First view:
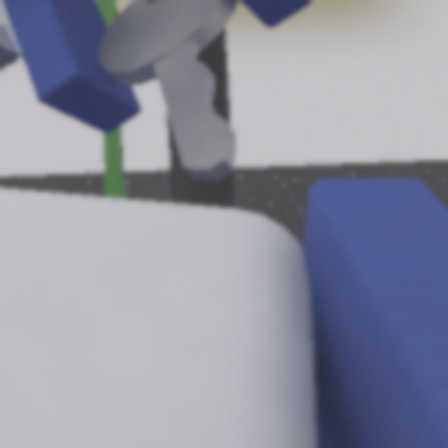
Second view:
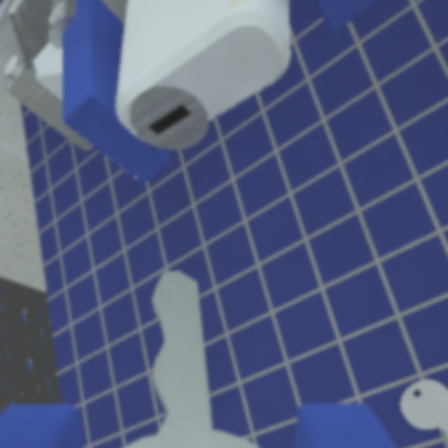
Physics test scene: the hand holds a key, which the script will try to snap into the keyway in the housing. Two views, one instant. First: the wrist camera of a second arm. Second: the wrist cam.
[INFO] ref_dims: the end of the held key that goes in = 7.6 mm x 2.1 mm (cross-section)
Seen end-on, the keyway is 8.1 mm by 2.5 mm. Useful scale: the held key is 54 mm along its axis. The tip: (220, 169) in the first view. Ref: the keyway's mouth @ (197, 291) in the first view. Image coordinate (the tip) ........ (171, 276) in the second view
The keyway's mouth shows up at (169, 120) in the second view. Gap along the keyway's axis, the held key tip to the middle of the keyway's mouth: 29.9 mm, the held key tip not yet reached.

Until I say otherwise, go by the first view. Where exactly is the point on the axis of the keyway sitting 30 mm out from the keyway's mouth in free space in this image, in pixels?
(227, 151)

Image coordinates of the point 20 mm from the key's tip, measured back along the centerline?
(190, 86)

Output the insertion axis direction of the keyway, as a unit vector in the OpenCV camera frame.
[-0.21, 0.35, -0.91]

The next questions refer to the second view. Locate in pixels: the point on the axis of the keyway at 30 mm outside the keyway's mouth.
(158, 272)

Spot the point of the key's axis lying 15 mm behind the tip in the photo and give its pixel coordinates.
(175, 348)

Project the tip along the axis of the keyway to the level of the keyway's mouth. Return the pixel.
(180, 126)

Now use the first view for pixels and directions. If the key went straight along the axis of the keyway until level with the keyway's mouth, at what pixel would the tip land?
(188, 315)

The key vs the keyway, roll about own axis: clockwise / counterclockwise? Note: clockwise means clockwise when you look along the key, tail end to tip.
clockwise

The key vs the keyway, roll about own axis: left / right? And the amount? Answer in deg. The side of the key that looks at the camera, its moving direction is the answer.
36.2° left

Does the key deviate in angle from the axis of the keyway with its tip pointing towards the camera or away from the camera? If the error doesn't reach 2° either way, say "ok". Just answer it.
away

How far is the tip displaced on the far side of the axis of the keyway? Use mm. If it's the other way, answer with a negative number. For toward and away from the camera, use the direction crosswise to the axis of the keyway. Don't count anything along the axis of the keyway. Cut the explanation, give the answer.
+2.3

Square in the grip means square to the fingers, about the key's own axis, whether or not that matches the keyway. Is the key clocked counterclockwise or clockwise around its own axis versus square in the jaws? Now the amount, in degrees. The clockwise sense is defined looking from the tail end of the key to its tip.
1.1° counterclockwise
